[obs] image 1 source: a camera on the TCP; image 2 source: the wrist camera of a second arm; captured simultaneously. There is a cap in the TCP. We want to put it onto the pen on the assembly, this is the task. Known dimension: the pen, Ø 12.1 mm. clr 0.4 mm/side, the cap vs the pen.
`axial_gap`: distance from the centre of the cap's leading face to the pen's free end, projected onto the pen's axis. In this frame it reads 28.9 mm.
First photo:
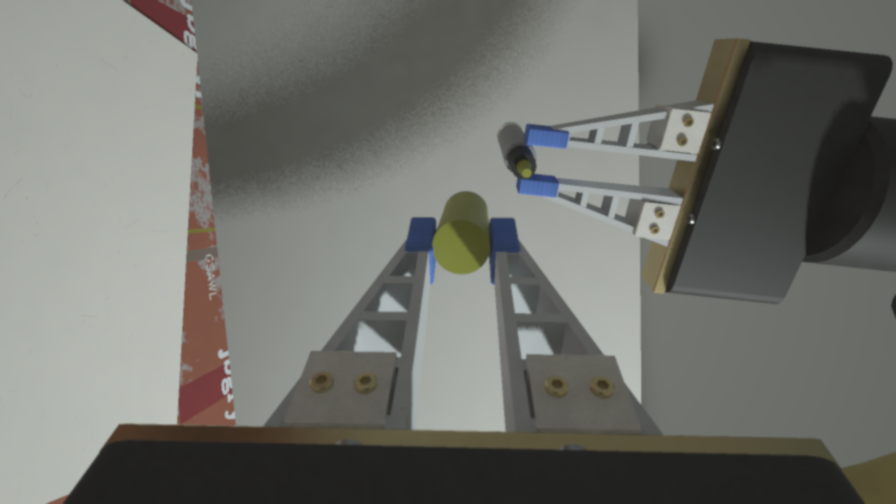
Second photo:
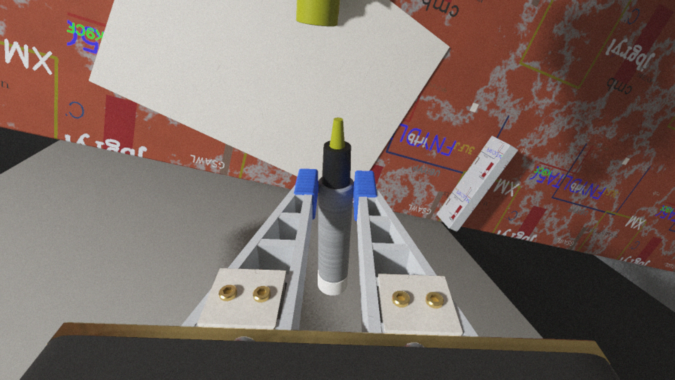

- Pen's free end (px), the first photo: [526, 173]
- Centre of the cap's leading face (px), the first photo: [466, 212]
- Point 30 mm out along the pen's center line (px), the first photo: [536, 195]
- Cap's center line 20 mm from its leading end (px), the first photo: [463, 228]
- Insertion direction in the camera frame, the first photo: [0.05, -0.41, 0.91]
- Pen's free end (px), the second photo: [338, 119]
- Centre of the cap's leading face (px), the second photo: [316, 23]
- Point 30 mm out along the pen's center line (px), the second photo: [341, 30]
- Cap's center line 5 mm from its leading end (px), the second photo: [317, 8]
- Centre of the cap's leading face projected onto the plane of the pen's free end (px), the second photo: [317, 97]
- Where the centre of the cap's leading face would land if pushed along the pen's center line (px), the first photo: [467, 189]

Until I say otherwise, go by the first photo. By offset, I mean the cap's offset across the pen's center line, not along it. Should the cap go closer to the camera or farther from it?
Closer

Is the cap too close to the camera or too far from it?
Too far

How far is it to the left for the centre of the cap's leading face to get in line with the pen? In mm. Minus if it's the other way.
-25.2

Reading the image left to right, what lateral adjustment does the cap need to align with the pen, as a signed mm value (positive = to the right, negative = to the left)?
+25.2 mm

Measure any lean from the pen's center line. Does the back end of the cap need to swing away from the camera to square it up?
Yes

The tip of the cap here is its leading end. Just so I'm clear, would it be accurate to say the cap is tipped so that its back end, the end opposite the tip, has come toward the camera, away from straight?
Yes

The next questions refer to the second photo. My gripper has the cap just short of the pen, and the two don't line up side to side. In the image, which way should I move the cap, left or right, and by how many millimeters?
Right, 8.6 mm
